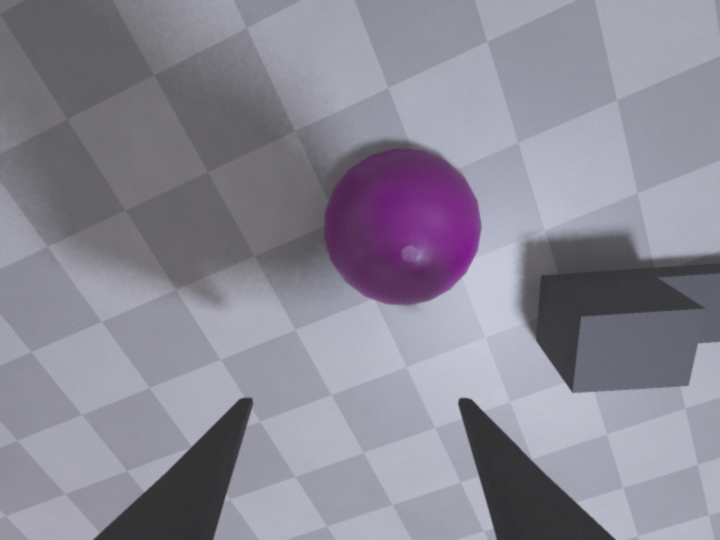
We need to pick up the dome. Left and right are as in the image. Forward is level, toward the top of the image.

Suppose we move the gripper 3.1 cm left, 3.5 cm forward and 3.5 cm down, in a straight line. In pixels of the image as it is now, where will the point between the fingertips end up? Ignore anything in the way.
(279, 275)

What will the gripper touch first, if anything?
The dome

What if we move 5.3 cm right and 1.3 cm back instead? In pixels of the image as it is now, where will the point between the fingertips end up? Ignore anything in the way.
(498, 429)
